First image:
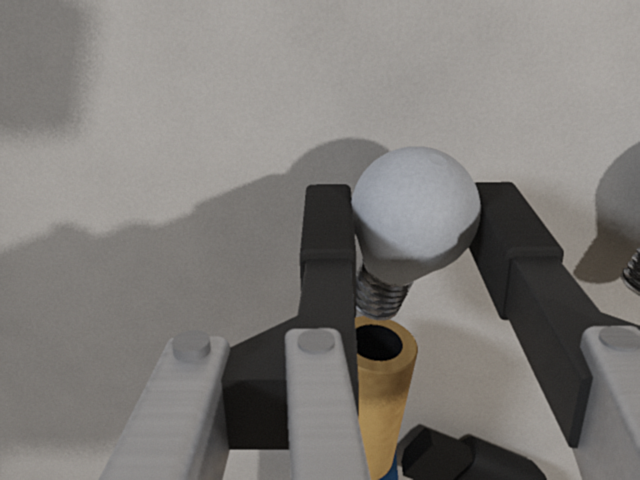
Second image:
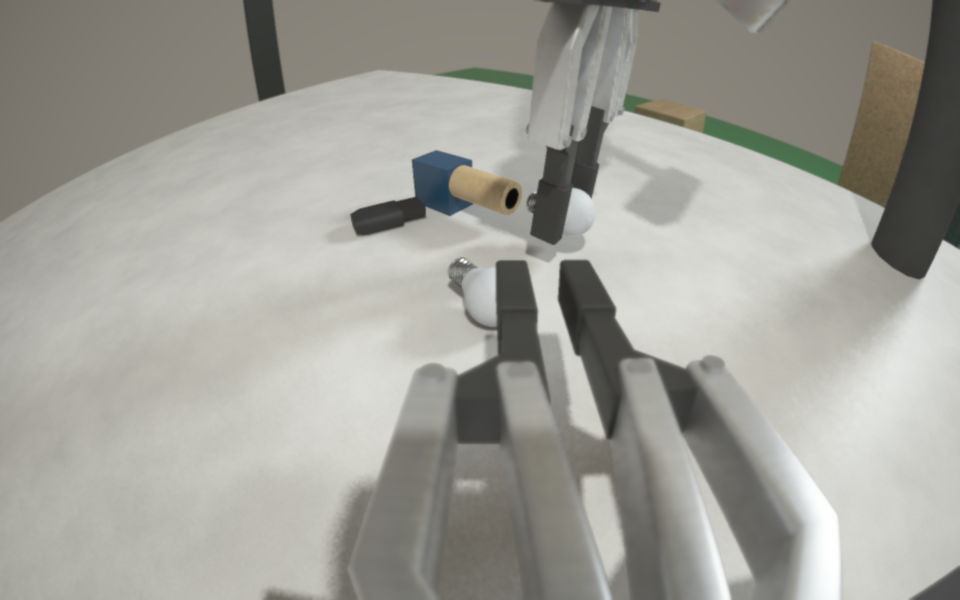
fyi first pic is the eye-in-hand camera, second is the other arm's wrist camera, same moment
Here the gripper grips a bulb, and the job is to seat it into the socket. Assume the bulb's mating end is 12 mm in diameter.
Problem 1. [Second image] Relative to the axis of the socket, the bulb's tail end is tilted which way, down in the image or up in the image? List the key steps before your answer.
Leading end at [533, 202]
30 mm back along its center line: [576, 214]
If it were straight, that would be at [581, 219]
The difference has a component of 3.5 px up in the image
At about 1.98 px/mm, that's 3.5 / 1.98 = 1.8 mm
Its tail end leans asin(1.8 / 30) = 3° that way, so its leading end points down in the image
So: Up
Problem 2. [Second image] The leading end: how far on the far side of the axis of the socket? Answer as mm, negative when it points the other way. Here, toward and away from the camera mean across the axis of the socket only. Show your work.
The second image: leading end at [533, 202], socket at [511, 198]
The first image: leading end at [374, 301], socket at [375, 342]
Let g be the gap along the axis, d the offset away from the second image's camera, and s the offset downward in the second image
s ≈ -2.1 mm
In the second image it looks 11.5 mm out along the axis: 0.84 g + 0.55 d = 11.5
In the first image it looks -2.0 mm across the axis (right is positive): -0.94 d + 0.35 s = -2.0
Solving: g = 12.8 mm, d = 1.3 mm
So: 1.3
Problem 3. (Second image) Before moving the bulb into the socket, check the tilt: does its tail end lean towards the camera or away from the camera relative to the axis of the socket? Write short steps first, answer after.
Leading end at [533, 202]
30 mm back along its center line: [576, 214]
If it were straight, that would be at [581, 219]
The difference has a component of 5.3 px towards the camera
At about 0.82 px/mm, that's 5.3 / 0.82 = 6.5 mm
Its tail end leans asin(6.5 / 30) = 13° that way, so its leading end points away from the camera
So: Towards
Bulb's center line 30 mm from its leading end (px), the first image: [420, 197]
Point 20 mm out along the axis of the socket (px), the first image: [388, 272]
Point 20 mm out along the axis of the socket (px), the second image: [541, 209]
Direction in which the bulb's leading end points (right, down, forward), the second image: [-0.63, -0.34, 0.70]
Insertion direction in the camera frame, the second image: [-0.75, -0.40, 0.52]
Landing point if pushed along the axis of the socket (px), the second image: [514, 195]
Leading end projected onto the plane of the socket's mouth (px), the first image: [366, 344]
